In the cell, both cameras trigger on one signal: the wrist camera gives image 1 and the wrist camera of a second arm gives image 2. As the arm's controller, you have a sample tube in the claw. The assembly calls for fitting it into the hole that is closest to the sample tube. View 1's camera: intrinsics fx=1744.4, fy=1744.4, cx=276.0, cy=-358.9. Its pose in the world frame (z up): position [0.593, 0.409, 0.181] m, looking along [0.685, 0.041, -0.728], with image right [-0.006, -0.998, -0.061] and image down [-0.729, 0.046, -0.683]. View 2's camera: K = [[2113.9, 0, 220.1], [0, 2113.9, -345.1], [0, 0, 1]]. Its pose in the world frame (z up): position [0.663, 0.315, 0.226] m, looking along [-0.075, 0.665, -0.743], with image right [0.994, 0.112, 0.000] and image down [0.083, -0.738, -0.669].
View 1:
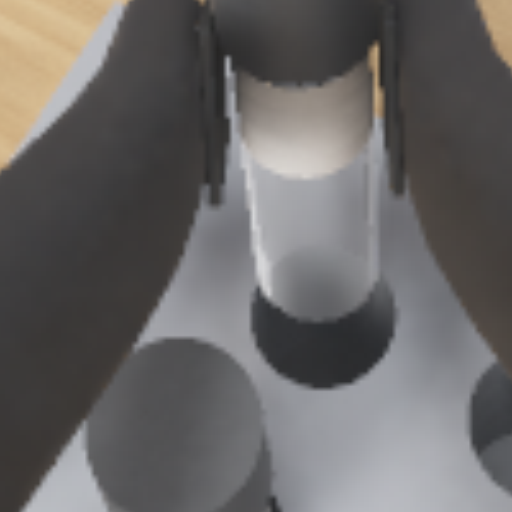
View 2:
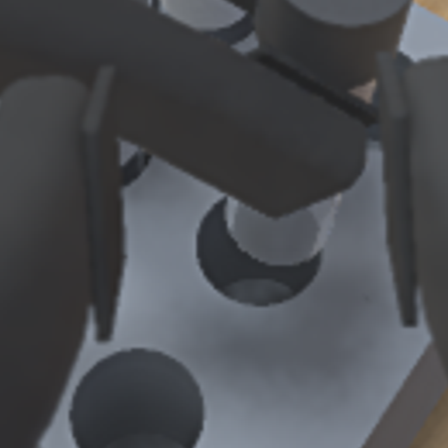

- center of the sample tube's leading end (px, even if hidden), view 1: (317, 269)
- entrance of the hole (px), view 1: (323, 314)
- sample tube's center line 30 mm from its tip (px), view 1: (302, 69)
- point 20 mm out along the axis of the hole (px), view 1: (312, 215)
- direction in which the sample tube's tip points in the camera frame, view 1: [0.06, 0.75, 0.66]
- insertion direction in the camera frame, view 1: [0.06, 0.68, 0.73]
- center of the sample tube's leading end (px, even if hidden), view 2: (277, 219)
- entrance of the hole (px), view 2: (259, 245)
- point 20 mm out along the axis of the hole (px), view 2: (262, 148)
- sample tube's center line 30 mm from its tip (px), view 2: (316, 67)
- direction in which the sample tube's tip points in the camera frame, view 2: [-0.09, 0.65, 0.75]
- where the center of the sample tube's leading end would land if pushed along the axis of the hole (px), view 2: (276, 245)
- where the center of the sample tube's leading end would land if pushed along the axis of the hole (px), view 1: (320, 295)
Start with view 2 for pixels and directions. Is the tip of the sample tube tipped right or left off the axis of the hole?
left
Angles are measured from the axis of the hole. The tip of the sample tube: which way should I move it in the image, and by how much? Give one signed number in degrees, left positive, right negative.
-5°
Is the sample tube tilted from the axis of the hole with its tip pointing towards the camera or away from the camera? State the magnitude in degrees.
away, 1°
